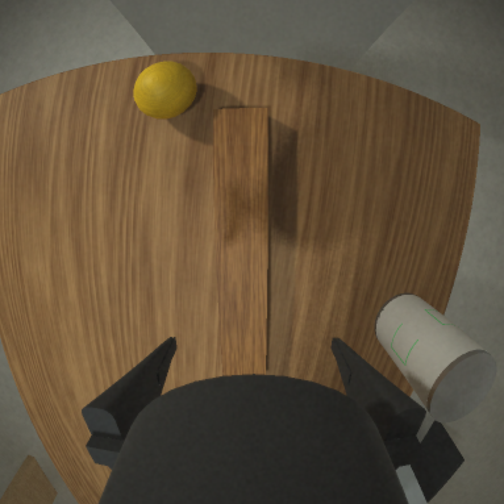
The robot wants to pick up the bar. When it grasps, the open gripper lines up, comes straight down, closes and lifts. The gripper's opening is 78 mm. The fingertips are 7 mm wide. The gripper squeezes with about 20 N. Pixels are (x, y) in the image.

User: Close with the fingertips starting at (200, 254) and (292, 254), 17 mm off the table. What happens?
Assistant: It's held firmly, and lifts cleanly.
